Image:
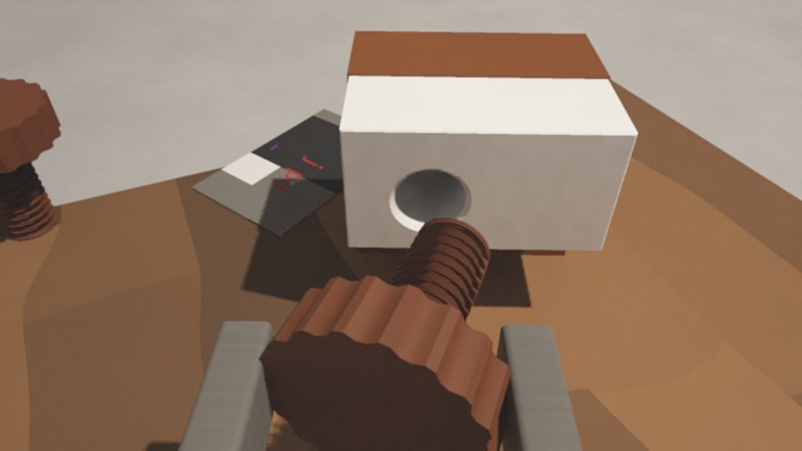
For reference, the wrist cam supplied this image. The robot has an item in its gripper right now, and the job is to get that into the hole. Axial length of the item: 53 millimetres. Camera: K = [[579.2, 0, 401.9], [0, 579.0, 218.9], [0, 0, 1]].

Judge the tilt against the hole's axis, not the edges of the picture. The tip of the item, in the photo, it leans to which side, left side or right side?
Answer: right

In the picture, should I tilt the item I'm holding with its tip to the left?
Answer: Yes

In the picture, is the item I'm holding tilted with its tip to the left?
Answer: No

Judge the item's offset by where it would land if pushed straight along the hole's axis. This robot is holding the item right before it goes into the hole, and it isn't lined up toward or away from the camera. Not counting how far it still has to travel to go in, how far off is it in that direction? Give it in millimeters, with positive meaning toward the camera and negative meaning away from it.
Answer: +3.3 mm

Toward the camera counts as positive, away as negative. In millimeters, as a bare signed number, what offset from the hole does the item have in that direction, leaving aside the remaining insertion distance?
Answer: 3.3

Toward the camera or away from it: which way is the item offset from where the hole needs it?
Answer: Toward

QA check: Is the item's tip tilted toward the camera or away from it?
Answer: The tip is tilted 3.0° away from the camera.

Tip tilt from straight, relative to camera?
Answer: 3.0° away from the camera.

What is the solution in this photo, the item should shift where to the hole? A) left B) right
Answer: A

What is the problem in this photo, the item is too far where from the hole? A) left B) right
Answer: B
